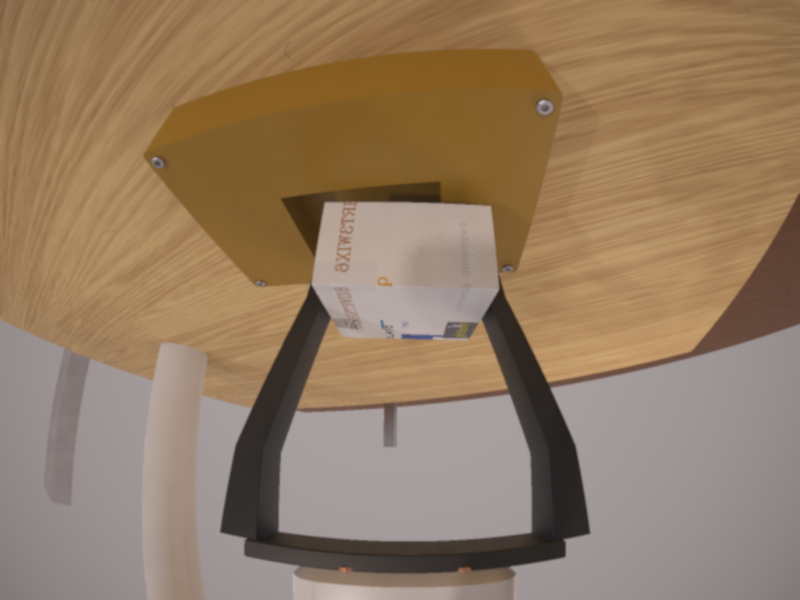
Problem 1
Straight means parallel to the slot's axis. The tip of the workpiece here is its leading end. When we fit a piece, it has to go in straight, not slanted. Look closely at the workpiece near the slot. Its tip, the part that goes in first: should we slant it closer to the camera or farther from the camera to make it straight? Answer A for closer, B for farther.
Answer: B

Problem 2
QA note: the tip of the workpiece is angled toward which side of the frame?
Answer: Right

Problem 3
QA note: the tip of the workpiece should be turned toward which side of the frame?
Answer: Left

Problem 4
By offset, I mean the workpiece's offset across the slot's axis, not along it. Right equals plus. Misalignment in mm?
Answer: 15 mm

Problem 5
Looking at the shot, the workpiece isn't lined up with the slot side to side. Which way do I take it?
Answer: Left

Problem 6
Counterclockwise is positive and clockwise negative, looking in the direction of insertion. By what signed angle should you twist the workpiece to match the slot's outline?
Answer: +6°
